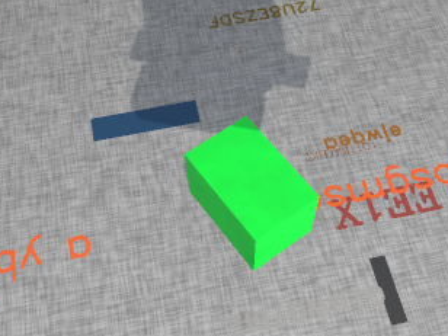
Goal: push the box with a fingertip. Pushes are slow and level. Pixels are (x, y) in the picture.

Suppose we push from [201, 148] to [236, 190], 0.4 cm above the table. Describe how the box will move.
It slides along with almost no turn.
